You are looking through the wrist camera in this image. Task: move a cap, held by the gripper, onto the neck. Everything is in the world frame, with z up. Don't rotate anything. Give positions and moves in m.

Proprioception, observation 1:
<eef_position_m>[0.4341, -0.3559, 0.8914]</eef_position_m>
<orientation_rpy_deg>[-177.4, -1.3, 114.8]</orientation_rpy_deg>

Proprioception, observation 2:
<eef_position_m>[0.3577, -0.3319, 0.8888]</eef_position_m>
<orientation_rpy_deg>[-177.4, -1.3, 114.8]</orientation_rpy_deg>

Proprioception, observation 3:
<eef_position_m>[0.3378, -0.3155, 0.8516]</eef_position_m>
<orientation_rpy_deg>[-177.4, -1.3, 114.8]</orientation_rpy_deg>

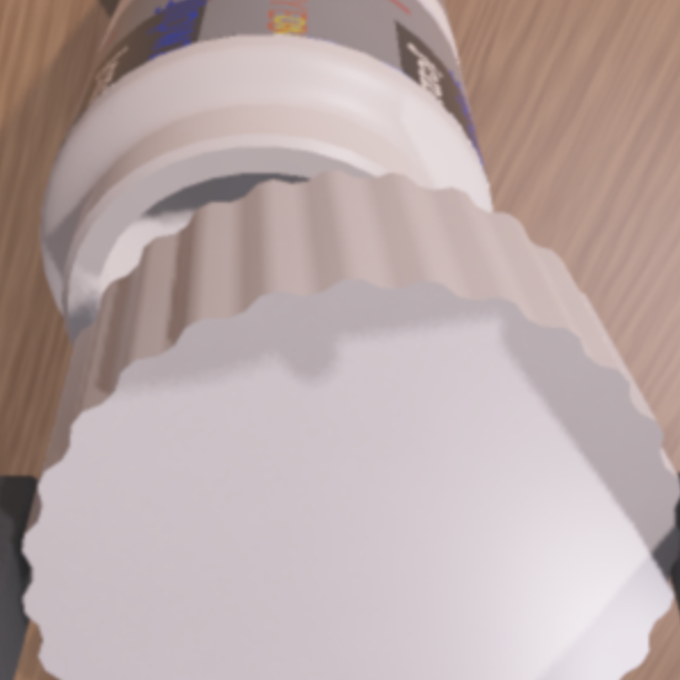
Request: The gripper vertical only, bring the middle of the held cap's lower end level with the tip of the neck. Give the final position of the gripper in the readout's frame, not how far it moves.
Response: [0.3378, -0.3155, 0.8254]

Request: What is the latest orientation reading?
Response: [-177.4, -1.3, 114.8]

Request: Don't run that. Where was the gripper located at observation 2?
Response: [0.3577, -0.3319, 0.8888]
